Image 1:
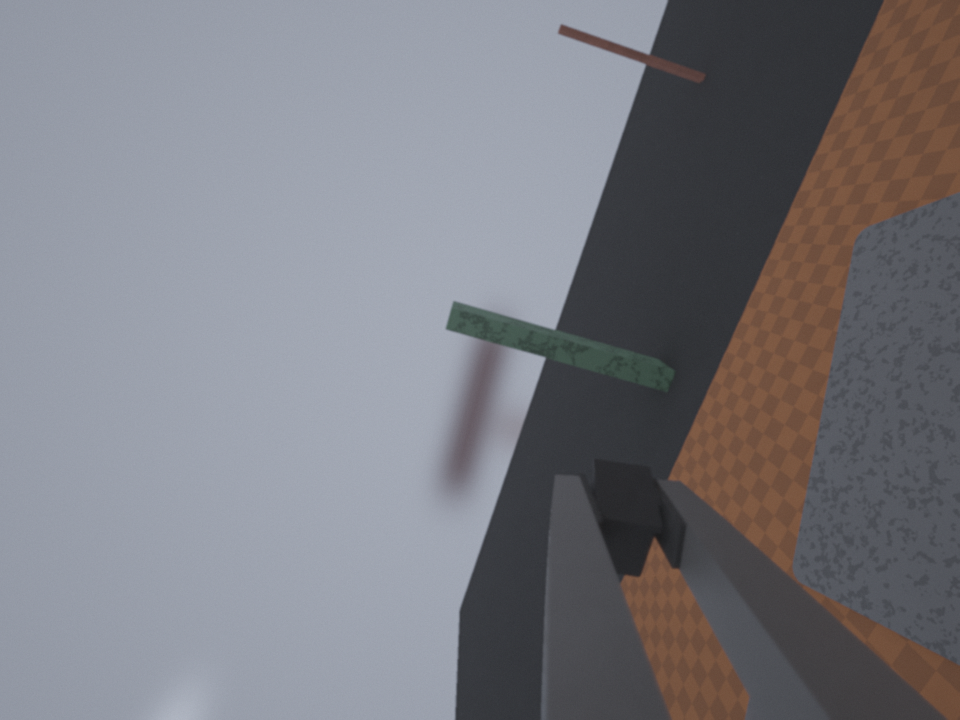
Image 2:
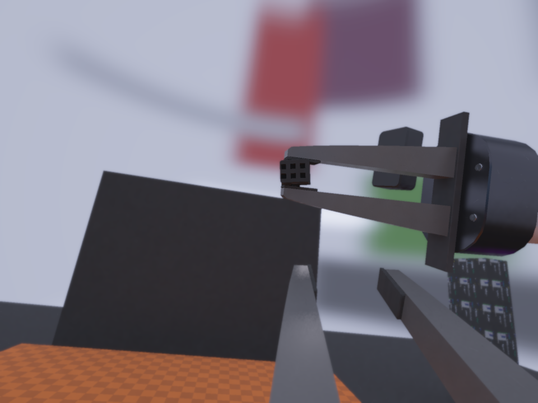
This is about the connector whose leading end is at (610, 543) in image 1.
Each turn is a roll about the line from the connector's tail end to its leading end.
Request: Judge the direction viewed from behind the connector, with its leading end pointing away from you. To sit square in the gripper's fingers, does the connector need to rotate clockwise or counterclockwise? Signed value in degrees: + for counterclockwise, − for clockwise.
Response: 8
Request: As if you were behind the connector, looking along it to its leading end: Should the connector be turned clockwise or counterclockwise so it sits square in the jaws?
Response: Counterclockwise
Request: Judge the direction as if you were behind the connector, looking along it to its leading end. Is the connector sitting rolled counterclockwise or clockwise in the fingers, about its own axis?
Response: Clockwise
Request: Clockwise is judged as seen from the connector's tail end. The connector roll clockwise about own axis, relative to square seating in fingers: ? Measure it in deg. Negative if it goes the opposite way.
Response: 8
